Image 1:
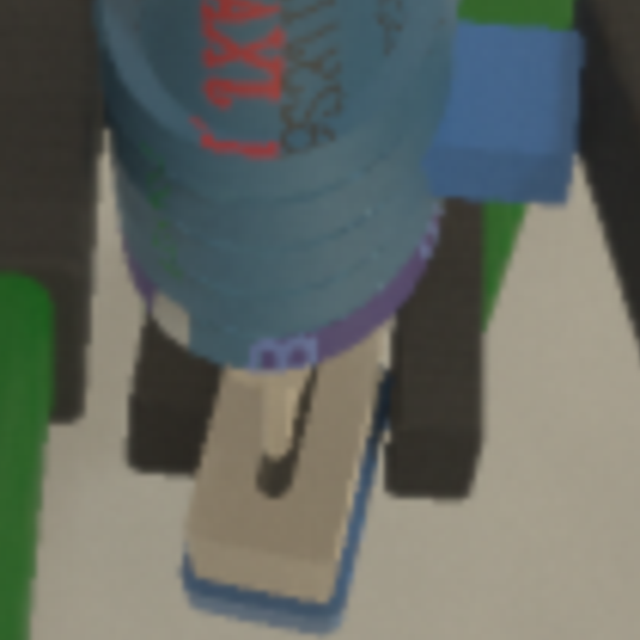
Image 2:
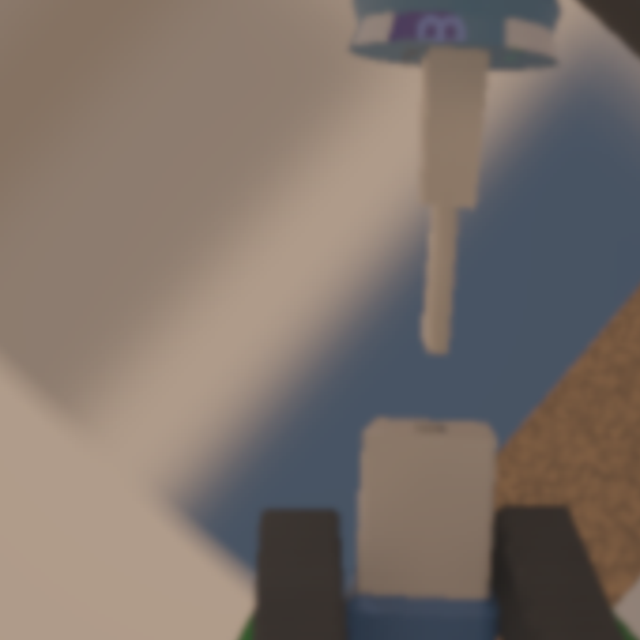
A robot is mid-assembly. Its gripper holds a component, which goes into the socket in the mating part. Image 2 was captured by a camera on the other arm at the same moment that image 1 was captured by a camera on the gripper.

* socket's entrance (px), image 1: (287, 422)
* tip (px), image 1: (286, 390)
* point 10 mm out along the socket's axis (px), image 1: (287, 390)
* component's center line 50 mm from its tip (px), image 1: (278, 87)
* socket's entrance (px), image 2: (430, 428)
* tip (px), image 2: (434, 344)
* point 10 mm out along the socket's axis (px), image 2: (434, 346)
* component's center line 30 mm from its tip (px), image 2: (451, 99)
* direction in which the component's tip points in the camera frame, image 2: [-0.06, 1.00, 0.08]
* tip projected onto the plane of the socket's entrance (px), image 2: (431, 427)
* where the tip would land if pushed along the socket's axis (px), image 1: (287, 423)
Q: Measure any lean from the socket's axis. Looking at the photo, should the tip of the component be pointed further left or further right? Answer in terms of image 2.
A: It should be pointed further right.
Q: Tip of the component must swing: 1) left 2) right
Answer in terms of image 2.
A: 2
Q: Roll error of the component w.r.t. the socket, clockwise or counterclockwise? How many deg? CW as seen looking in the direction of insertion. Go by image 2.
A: counterclockwise, 4°
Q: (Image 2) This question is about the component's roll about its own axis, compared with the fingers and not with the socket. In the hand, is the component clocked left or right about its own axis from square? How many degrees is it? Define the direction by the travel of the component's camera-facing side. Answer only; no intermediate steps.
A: left, 10°
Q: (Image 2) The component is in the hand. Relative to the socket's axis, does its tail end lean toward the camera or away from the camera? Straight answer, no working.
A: toward
